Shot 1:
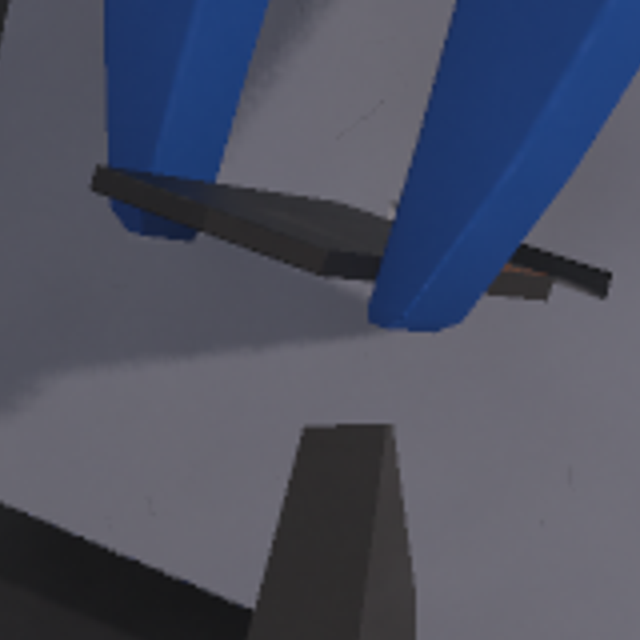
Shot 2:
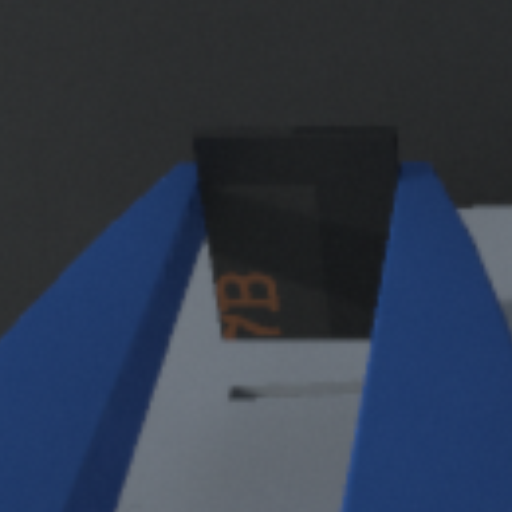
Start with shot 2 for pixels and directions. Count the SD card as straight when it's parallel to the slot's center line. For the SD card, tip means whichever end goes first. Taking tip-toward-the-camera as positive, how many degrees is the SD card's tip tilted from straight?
-5 degrees
